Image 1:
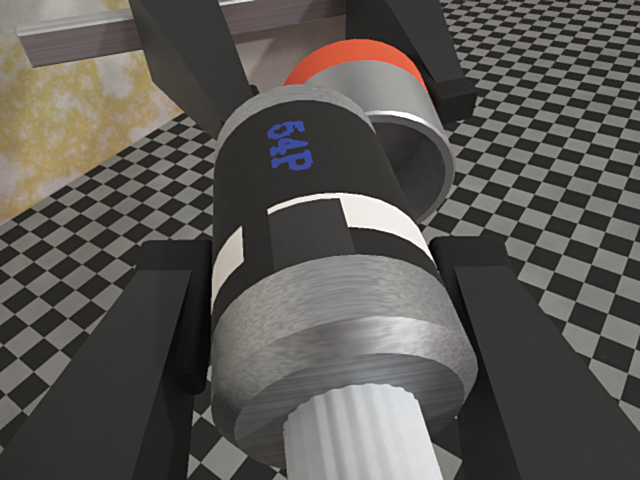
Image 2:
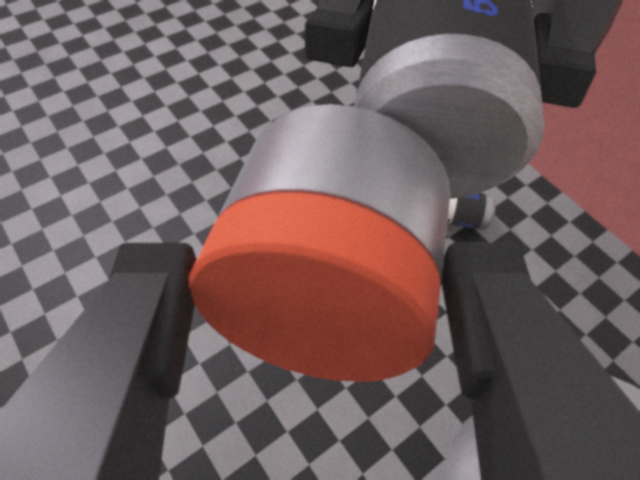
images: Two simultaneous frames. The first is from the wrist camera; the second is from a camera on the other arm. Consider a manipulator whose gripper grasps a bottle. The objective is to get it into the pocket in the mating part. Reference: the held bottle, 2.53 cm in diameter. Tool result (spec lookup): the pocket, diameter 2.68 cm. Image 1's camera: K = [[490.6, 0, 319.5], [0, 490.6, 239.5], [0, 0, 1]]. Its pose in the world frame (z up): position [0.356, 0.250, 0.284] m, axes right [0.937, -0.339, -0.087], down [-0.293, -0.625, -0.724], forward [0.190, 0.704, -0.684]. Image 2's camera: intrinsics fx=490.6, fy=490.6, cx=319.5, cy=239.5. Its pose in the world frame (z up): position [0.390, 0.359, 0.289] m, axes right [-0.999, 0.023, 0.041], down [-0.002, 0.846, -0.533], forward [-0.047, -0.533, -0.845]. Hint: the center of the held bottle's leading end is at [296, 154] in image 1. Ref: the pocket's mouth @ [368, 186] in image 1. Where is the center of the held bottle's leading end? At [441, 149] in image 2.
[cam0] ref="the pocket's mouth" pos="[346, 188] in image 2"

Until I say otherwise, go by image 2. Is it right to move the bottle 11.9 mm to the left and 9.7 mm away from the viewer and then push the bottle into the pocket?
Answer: No. Swing the bottle's back end 4° to the right and 5° away from the viewer, pivoting on its leading end. Then make that move, and push it straight in.
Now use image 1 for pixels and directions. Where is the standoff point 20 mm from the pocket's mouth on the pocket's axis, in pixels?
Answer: [389, 277]
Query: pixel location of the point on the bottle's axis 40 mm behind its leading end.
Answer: [342, 376]
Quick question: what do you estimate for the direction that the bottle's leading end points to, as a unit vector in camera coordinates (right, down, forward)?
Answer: [-0.15, -0.67, 0.72]
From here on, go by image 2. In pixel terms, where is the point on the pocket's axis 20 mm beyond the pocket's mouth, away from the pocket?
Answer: [369, 108]
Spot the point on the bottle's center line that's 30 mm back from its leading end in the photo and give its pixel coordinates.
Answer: [448, 18]
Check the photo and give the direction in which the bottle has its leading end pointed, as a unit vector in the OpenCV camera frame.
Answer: [-0.17, 0.83, -0.54]
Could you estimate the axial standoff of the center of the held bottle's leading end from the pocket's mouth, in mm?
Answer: 1.3 mm
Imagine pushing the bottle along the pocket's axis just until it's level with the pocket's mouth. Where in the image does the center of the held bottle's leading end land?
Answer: [440, 155]
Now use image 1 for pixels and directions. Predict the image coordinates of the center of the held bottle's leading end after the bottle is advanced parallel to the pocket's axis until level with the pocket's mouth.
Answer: [295, 149]
